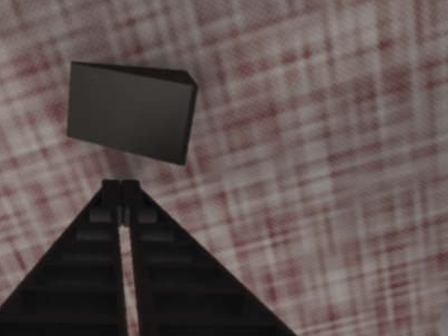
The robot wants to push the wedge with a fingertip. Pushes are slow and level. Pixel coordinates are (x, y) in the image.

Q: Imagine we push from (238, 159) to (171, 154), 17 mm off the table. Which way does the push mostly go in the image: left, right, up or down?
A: left

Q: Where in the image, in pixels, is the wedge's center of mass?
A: (140, 110)

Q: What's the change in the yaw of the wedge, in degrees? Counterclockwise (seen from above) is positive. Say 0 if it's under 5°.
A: -21
